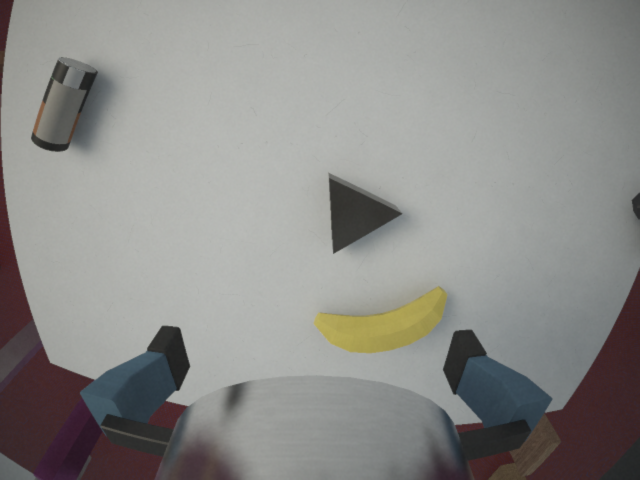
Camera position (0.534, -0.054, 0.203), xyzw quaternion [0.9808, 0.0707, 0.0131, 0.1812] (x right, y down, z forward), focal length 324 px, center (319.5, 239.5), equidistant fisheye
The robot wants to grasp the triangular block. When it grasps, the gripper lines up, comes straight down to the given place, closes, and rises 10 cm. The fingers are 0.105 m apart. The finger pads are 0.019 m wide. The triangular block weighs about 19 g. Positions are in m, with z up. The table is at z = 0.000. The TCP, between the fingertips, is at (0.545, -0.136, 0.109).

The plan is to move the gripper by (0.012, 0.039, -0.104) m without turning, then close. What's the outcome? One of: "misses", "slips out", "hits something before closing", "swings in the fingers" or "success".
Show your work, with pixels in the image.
Open fingertips: (262, 195) and (426, 198)
Their height above the table: 0.005 m
Way in: clear.
The fingers overlap it by 0.015 m from their tips.
Width at the pads: 0.044 m
Once gripped, the pads press on it head-on.
Weight: about 19 g
Center of mass: (353, 211), 0.009 m horizontally from the middle of where it's gripped
The pads can hold that.
Answer: success

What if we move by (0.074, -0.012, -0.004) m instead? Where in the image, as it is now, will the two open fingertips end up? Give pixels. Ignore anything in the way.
(362, 386) and (555, 363)

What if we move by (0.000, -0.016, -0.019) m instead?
(201, 347) and (423, 350)
